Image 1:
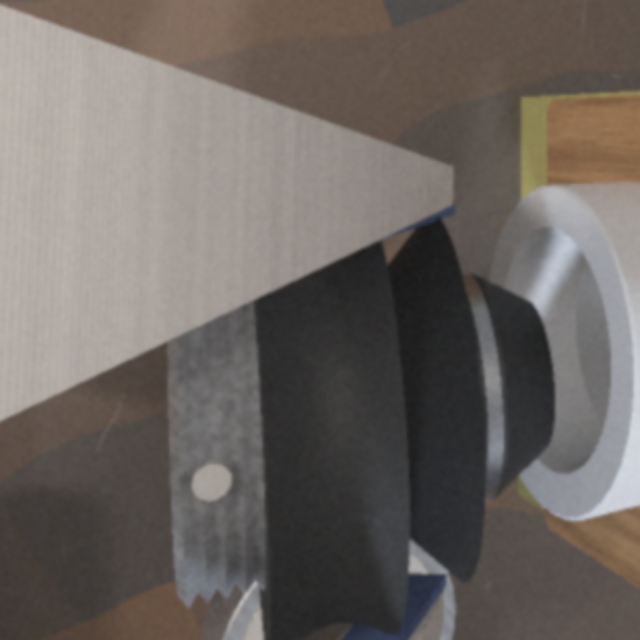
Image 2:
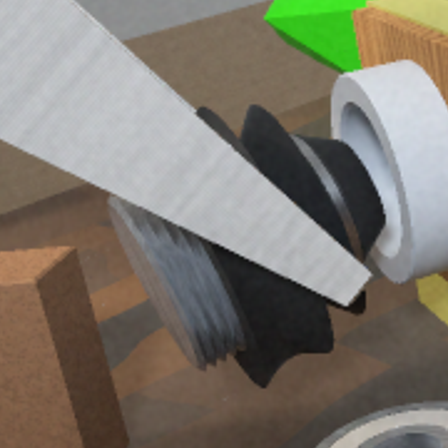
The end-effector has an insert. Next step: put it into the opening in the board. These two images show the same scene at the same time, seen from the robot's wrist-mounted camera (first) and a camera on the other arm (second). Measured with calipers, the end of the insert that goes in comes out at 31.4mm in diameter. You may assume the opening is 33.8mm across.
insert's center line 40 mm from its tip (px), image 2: (186, 270)
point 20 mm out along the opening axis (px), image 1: (421, 366)
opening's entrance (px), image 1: (550, 347)
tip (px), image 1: (533, 373)
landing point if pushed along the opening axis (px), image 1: (553, 370)
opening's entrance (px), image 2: (369, 180)
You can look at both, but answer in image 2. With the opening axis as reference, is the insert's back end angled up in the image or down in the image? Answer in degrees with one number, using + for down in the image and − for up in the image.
11
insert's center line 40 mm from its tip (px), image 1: (236, 426)
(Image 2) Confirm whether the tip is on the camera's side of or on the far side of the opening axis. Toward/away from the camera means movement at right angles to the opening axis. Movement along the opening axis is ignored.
camera's side
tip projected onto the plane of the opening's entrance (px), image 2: (374, 180)
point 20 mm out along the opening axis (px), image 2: (280, 204)
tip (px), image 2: (360, 184)
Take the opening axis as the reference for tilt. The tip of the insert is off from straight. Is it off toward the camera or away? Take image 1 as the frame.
toward
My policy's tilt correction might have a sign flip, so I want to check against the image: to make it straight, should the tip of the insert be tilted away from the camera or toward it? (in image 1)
The tip should be tilted away from the camera.
